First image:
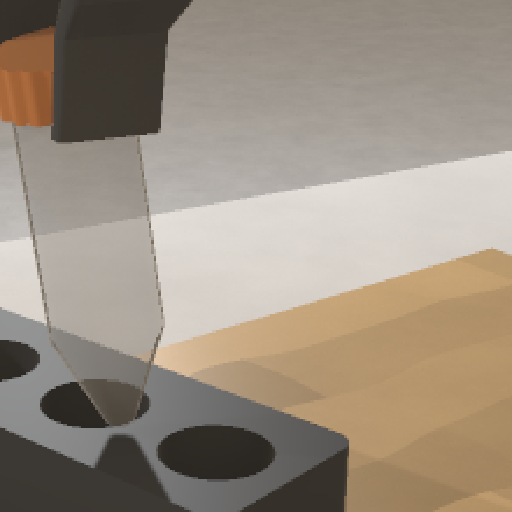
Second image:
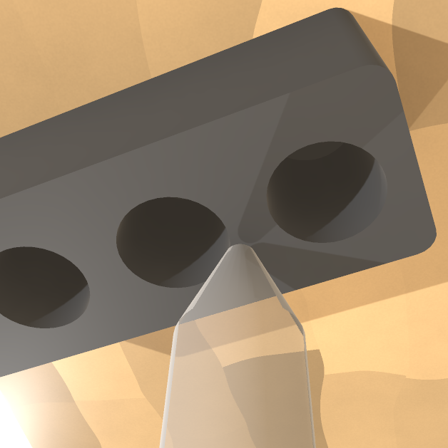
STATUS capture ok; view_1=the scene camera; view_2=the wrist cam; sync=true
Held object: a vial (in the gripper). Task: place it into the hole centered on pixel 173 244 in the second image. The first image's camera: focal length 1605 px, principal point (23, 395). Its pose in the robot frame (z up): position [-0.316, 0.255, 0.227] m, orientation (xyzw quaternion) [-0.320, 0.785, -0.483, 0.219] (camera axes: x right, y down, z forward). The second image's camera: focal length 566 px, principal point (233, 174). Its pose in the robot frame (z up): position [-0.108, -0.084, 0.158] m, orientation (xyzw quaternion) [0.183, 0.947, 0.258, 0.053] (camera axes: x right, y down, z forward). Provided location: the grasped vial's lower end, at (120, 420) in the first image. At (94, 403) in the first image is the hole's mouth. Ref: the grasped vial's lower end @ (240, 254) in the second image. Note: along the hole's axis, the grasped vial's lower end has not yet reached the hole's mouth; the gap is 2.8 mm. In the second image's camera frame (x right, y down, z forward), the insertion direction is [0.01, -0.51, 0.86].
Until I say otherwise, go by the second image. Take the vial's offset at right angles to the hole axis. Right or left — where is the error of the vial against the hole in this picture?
Right
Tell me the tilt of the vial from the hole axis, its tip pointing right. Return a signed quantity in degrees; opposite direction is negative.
0.3
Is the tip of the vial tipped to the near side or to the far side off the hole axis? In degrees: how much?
near side, 7.6°
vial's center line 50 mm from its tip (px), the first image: (91, 232)
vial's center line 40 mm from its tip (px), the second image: (238, 408)
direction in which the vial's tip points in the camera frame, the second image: [0.02, -0.62, 0.79]
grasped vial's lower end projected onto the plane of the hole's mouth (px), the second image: (240, 246)
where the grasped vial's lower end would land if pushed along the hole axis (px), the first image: (120, 430)
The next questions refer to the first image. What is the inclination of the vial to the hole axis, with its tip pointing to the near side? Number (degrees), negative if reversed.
-2.4
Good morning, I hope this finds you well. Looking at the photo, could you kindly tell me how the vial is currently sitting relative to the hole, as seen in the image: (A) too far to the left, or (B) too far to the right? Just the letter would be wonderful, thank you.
B
